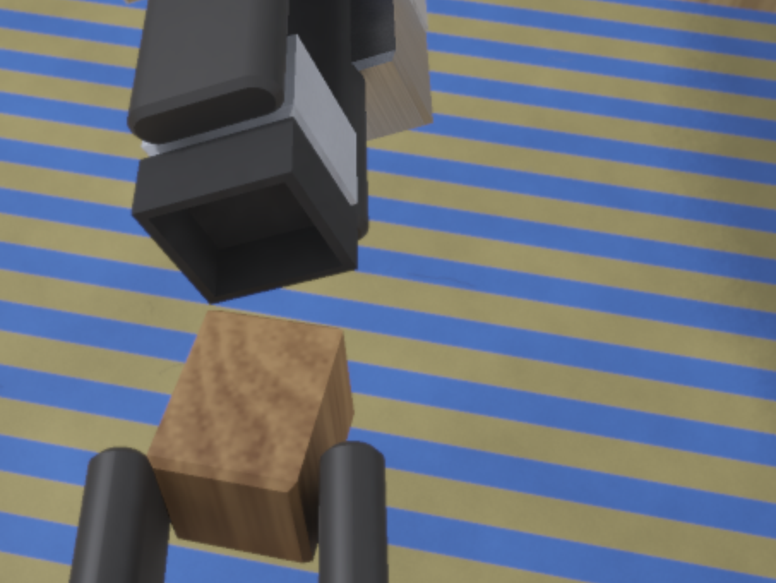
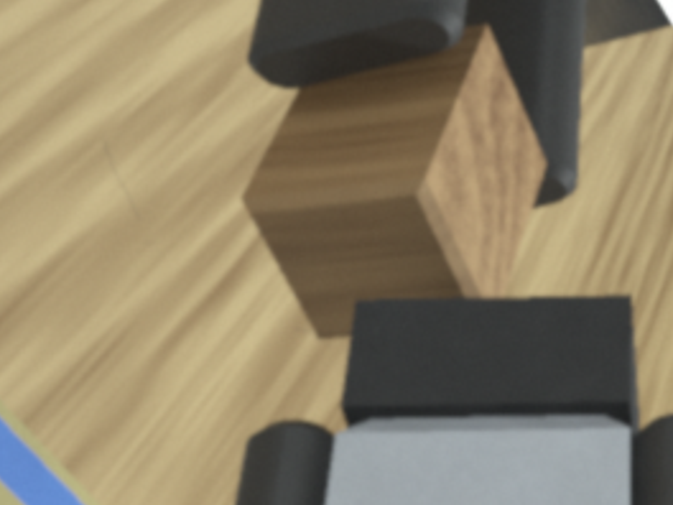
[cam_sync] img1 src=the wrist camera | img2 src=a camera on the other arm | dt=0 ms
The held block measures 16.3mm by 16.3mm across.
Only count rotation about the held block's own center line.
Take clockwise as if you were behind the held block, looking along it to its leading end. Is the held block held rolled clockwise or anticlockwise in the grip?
anticlockwise
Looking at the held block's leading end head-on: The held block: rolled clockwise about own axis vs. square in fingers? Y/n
yes
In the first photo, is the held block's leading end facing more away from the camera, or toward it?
away
